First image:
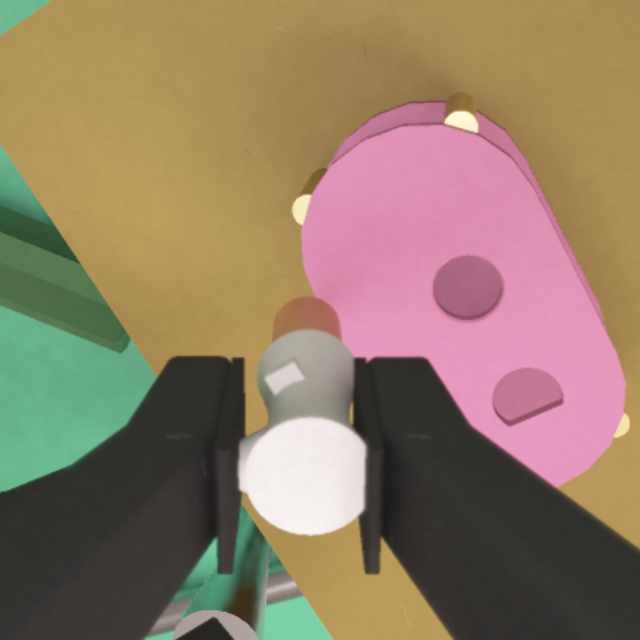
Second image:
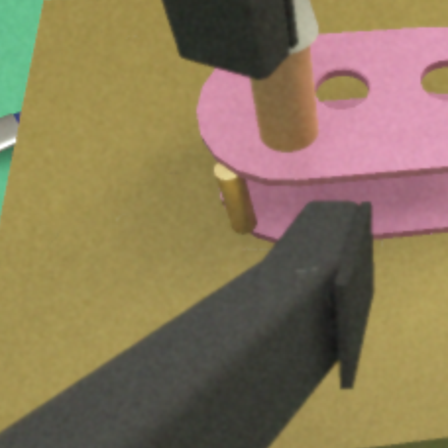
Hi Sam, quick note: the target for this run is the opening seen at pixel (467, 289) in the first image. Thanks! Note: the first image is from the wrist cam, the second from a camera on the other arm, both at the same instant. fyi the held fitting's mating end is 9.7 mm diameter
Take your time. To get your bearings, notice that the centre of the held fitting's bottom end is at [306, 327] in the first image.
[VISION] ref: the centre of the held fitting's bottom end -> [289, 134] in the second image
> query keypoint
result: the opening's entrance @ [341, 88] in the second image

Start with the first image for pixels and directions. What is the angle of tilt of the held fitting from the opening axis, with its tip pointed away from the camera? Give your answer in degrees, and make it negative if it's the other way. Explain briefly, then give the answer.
If it were straight, the held fitting would be seen about 23° from end-on
It's seen about 18° from end-on
Its rear end leans 23 - 18 = 5° nearer to the camera, so its tip points further from the camera
So: 5
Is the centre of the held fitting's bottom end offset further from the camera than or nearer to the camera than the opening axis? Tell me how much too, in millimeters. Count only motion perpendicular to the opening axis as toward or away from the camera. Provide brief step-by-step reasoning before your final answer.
The first image: tip at [306, 327], opening at [467, 289]
The second image: tip at [289, 134], opening at [341, 88]
Let g be the gap along the axis, d the offset away from the first image's camera, and s the offset to the right in the first image
s ≈ -22.2 mm
In the first image it looks 5.0 mm out along the axis: 0.33 g + 0.92 d + 0.21 s = 5.0
In the second image it looks -6.9 mm out along the axis: 0.68 g - 0.46 d + 0.57 s = -6.9
Solving: g = 12.5 mm, d = 6.0 mm
So: further, 6.0 mm
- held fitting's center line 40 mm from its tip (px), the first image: [309, 445]
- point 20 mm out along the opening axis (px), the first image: [468, 339]
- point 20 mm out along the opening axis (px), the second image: [334, 9]
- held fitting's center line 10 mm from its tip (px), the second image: [282, 86]
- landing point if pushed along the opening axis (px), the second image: [297, 178]
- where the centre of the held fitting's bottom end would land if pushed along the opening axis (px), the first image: [318, 298]
